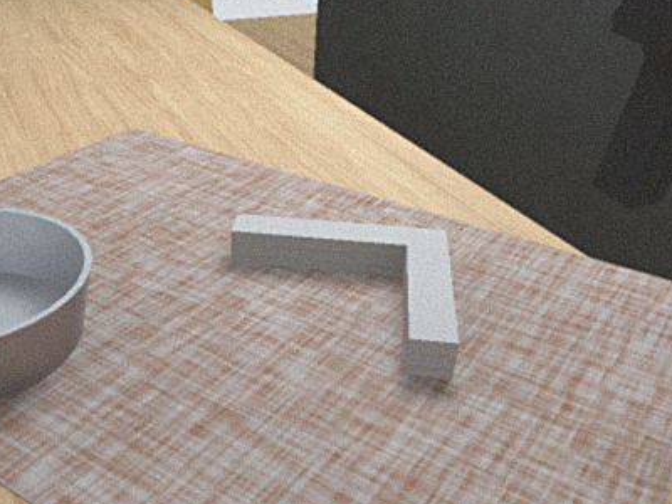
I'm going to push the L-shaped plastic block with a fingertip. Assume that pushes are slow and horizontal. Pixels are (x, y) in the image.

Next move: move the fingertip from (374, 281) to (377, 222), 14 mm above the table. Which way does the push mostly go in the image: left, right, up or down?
up

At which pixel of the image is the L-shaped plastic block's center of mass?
(373, 270)

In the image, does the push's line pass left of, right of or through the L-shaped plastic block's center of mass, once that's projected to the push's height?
Through it

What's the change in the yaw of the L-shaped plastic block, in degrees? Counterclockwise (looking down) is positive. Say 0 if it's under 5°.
0
